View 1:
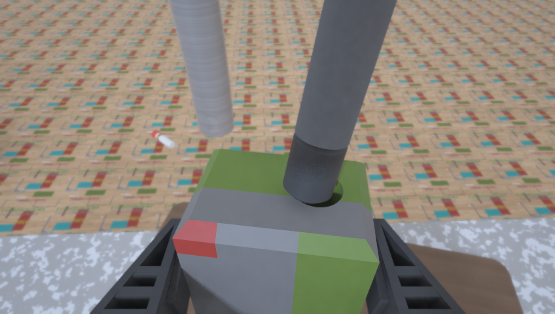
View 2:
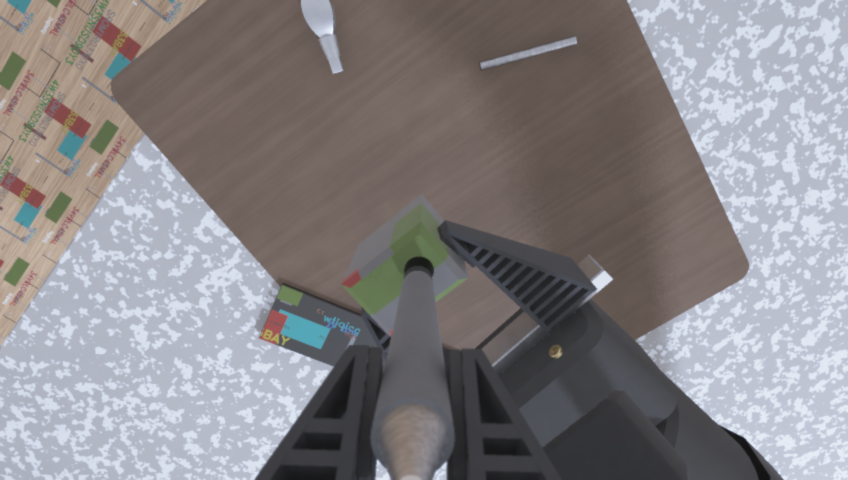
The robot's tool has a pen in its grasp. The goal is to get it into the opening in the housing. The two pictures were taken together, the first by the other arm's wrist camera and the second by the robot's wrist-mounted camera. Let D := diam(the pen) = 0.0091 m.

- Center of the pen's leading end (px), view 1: (306, 190)
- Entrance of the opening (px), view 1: (317, 188)
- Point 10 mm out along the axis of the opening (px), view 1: (323, 145)
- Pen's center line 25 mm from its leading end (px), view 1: (346, 49)
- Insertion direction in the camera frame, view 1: [-0.02, 0.78, 0.62]
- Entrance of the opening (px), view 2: (419, 270)
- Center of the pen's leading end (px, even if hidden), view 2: (417, 279)
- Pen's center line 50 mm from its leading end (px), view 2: (416, 319)
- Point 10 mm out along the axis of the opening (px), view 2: (418, 282)
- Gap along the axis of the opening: 0.9 mm
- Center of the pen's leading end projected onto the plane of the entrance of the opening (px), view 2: (417, 278)
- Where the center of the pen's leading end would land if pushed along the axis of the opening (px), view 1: (306, 194)
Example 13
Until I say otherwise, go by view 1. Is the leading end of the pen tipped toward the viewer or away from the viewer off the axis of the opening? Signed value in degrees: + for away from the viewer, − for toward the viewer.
-9.5
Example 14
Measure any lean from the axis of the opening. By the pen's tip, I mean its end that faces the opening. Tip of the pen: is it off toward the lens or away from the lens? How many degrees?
Toward the lens, 9.5°
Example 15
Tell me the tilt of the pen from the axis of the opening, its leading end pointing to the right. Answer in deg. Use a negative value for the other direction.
-7.6
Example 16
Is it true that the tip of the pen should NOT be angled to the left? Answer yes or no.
yes
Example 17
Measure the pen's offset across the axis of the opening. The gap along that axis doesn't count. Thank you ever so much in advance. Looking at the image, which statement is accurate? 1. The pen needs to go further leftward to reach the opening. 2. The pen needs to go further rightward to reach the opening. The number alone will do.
2
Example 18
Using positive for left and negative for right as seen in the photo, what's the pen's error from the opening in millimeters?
+1.9 mm
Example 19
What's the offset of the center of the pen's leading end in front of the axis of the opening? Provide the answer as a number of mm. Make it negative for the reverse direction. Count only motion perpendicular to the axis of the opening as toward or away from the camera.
2.0
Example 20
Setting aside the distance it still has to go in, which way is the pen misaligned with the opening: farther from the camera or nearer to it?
Nearer
